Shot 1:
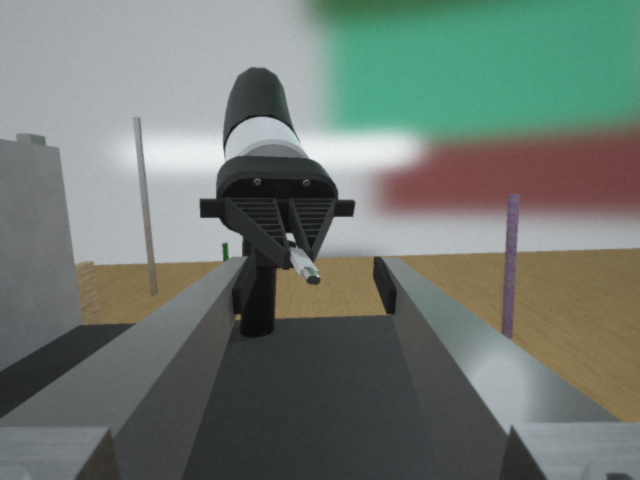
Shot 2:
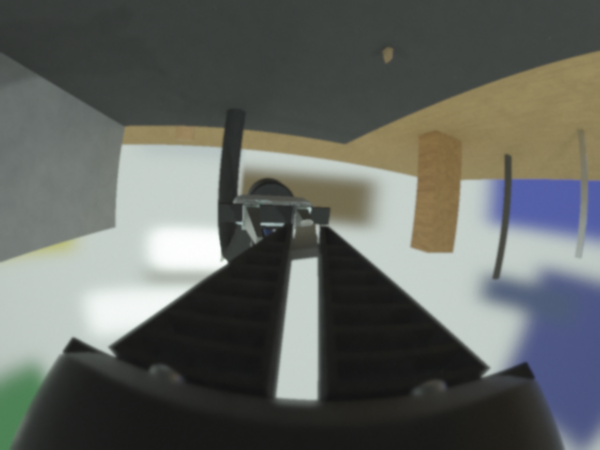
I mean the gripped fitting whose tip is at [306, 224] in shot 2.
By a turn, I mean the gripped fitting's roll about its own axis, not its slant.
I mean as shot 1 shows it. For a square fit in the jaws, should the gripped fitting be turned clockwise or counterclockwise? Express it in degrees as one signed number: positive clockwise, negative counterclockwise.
-11

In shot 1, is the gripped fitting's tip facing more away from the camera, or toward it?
Toward

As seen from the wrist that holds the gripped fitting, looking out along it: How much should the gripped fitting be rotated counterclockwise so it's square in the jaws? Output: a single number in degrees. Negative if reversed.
-11
